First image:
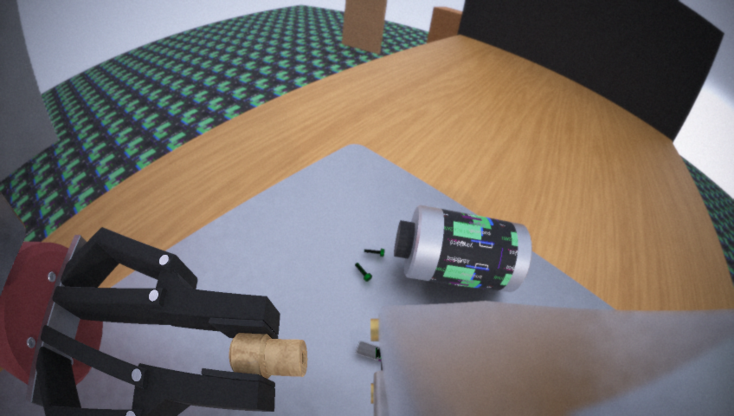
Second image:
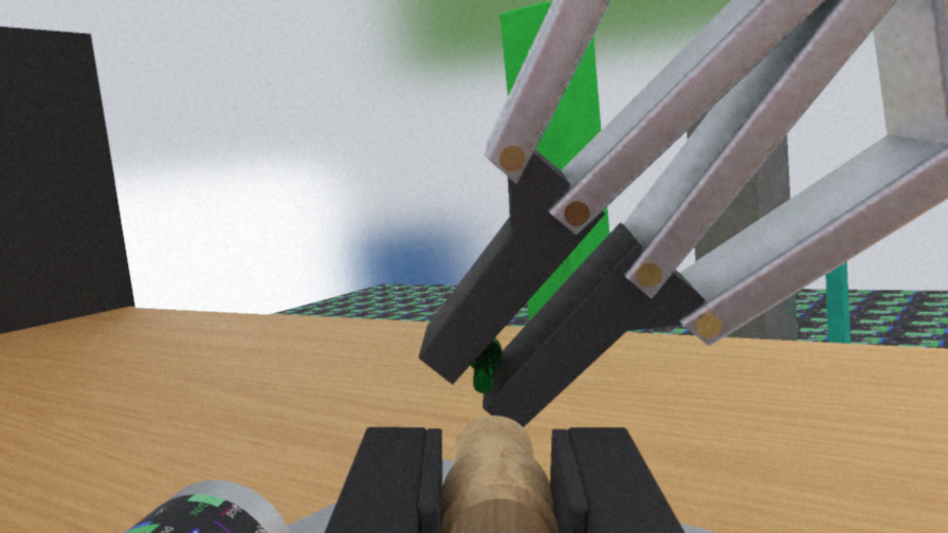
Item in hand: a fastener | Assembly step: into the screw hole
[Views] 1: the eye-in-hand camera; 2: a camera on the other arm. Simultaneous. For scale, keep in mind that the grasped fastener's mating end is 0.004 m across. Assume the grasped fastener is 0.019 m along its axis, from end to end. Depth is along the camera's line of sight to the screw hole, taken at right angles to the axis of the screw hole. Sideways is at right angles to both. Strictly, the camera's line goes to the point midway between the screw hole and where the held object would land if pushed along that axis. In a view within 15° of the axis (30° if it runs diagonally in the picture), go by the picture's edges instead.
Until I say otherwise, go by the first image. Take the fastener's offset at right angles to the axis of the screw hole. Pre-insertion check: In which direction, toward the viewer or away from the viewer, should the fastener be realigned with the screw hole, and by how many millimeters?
Away from the viewer, 1 mm
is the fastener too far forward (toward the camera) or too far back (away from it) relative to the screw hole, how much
too far forward, 1 mm
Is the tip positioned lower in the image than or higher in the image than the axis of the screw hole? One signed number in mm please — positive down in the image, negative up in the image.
-1
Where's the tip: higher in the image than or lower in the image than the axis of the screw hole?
Higher
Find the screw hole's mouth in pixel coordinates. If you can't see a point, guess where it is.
x=303, y=358
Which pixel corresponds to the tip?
x=375, y=353
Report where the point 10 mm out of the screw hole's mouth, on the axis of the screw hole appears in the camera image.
x=334, y=358
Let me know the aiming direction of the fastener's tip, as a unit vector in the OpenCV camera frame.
[-1.00, 0.01, 0.01]
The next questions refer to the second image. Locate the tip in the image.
x=482, y=384
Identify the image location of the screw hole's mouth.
x=493, y=450
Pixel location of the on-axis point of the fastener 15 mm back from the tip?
x=484, y=355
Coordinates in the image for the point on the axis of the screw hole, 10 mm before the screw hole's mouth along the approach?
x=491, y=421
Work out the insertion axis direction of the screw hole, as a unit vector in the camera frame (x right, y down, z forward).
[0.01, 0.26, -0.97]
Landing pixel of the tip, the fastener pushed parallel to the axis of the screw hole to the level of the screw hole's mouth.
x=485, y=444
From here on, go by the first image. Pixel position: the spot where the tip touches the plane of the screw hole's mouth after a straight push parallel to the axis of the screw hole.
x=303, y=354
